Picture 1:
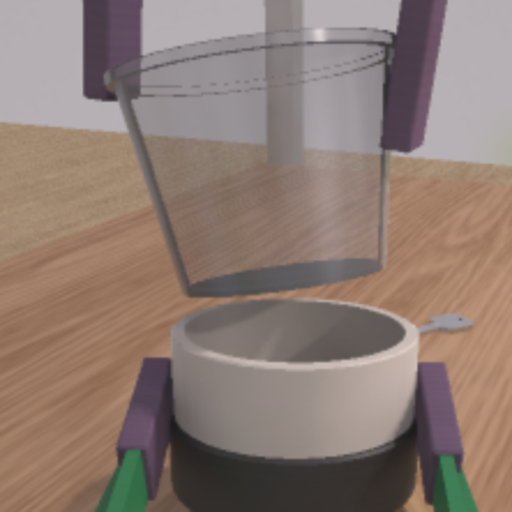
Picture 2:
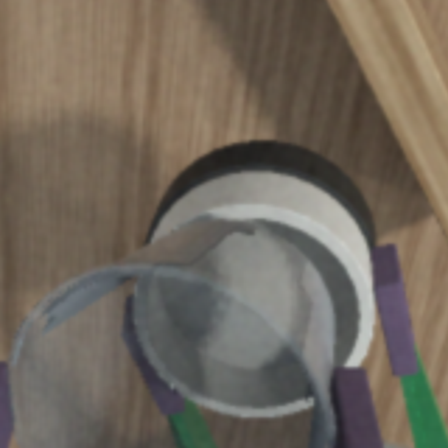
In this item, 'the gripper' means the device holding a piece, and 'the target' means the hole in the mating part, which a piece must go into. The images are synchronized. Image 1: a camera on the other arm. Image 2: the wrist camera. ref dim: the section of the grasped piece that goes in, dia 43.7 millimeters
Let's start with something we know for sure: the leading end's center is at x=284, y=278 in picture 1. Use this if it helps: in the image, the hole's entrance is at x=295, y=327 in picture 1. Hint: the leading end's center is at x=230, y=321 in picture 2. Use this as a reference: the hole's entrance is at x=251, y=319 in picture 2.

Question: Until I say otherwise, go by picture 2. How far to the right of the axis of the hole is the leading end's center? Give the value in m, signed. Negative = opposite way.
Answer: -0.004
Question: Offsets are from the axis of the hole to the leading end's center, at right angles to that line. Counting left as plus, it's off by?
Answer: 4 mm
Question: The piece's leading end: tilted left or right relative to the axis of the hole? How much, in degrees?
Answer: right, 10.2 degrees
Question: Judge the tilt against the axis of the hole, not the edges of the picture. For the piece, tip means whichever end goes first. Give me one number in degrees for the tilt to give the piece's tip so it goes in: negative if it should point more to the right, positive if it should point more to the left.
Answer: +10.2°
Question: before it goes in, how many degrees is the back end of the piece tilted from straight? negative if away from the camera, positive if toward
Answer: +2.1°
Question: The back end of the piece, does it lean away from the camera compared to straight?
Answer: No
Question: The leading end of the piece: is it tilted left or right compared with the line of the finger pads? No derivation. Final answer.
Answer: right
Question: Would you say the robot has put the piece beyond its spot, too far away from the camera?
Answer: No
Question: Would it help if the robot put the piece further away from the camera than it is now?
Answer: Yes
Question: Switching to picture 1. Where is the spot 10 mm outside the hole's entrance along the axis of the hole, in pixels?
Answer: x=295, y=281
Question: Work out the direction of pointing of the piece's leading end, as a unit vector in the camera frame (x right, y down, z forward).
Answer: [0.13, 0.95, 0.28]
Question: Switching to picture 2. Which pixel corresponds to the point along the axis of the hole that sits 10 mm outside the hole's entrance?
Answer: x=247, y=342
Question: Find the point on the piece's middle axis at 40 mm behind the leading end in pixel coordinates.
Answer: x=168, y=417
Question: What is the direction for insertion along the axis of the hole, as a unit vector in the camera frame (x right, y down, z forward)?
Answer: [0.11, -0.57, 0.81]
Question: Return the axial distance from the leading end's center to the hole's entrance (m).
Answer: 0.009 m
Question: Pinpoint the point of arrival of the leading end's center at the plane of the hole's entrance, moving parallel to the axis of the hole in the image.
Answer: x=234, y=299
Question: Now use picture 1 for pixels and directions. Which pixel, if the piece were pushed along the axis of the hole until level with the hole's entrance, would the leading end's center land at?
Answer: x=284, y=320
